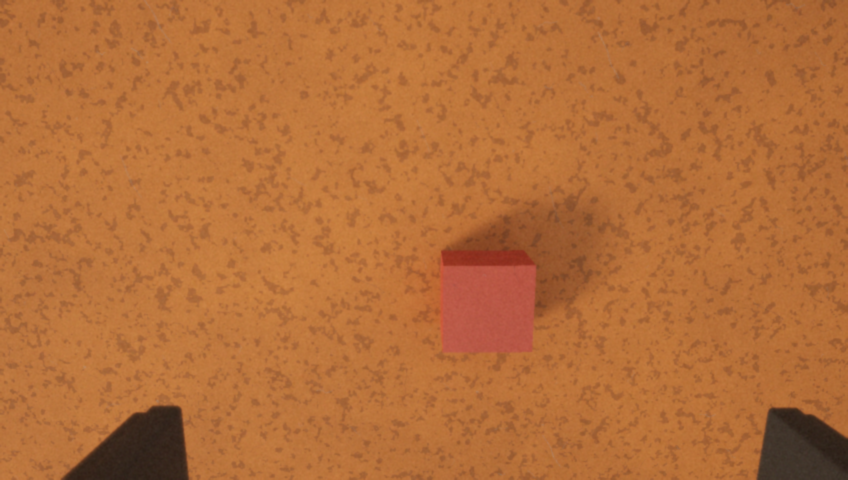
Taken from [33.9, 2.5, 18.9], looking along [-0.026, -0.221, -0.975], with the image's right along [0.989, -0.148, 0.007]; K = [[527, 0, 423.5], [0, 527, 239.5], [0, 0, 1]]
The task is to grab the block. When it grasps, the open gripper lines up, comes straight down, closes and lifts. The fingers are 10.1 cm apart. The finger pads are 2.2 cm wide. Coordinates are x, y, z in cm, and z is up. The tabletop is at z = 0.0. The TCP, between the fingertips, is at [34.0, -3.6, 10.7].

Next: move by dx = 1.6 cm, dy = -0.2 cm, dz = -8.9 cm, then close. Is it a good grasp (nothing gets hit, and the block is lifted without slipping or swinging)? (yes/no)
yes

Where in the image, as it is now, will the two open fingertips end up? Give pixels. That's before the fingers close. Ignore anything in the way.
[348, 299] and [643, 301]
